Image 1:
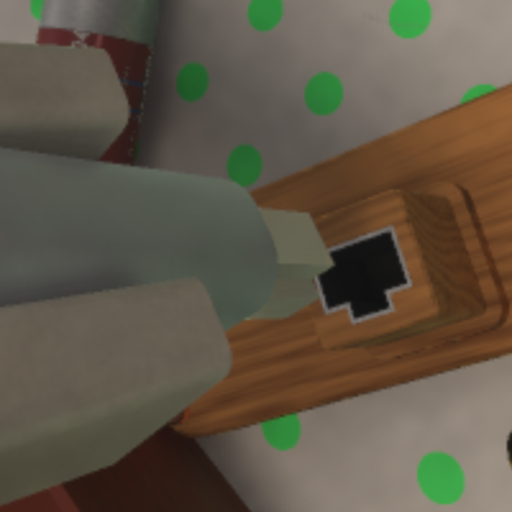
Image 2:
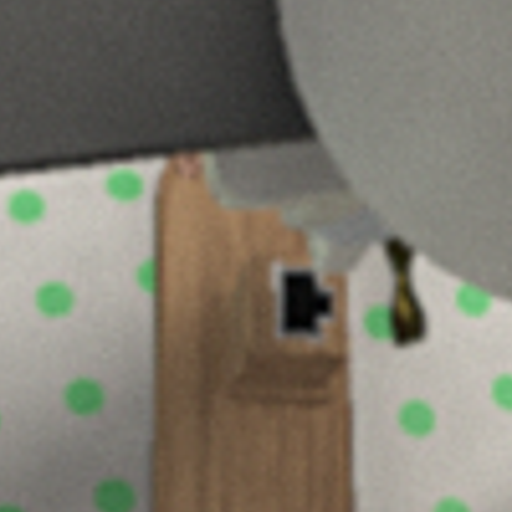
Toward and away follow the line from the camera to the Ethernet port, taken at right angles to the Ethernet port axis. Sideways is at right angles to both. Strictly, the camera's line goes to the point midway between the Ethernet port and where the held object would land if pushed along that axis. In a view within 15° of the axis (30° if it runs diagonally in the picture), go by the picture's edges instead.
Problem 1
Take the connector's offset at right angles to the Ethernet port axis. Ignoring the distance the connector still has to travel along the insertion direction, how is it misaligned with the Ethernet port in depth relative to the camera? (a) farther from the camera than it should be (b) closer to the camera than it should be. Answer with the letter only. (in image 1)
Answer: b
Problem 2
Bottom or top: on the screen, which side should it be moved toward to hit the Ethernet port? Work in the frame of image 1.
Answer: bottom
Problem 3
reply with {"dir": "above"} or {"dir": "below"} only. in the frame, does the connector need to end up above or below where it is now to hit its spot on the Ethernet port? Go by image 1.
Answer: {"dir": "below"}
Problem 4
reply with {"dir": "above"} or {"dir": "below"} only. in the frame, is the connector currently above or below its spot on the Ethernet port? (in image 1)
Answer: {"dir": "above"}
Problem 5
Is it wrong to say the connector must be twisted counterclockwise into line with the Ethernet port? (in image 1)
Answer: Yes
